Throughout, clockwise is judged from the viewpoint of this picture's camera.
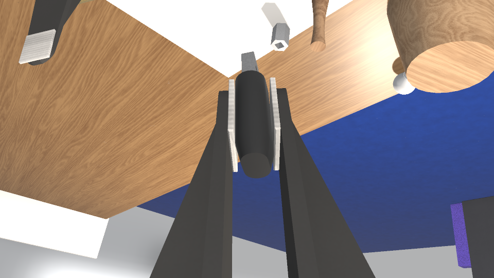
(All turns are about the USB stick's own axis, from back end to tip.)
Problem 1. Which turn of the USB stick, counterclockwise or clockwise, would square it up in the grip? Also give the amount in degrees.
Clockwise, 10°
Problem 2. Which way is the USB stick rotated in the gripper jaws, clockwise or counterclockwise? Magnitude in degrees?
Counterclockwise, 10°
